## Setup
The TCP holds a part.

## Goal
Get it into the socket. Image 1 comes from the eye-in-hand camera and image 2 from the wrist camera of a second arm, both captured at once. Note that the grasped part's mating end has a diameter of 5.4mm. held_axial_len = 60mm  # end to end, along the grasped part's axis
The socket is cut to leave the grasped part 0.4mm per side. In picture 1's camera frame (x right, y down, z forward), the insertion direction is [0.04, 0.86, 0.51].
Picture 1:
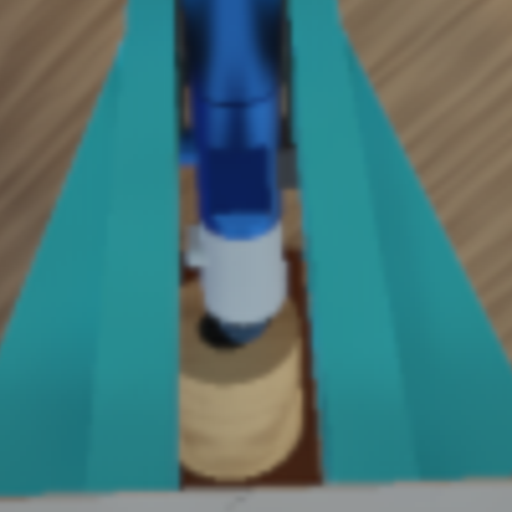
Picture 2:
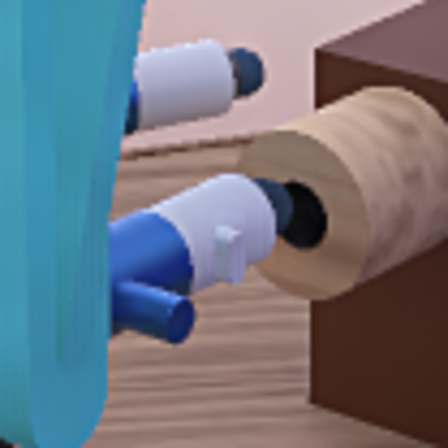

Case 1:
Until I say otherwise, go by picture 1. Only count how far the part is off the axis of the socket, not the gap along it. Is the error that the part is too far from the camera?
No
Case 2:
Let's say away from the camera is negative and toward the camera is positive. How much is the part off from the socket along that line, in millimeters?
+1.0 mm
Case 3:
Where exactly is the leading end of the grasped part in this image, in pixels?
(245, 327)
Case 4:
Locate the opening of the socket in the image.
(226, 327)
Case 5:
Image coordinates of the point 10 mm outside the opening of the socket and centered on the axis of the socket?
(223, 258)
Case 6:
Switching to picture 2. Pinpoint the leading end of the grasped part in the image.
(274, 203)
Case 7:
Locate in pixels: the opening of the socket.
(299, 215)
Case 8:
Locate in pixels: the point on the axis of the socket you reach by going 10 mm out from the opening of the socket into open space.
(227, 250)
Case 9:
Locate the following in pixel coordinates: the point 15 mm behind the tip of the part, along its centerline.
(165, 254)
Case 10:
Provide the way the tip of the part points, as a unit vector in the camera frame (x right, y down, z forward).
[0.67, -0.34, 0.66]
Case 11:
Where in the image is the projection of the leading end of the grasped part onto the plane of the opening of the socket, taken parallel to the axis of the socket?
(281, 199)
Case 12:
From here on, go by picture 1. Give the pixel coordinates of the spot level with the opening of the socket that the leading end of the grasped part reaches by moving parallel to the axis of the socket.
(245, 334)
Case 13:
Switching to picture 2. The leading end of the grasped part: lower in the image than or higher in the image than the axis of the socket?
Higher
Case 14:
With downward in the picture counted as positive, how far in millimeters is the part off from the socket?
-1.9 mm
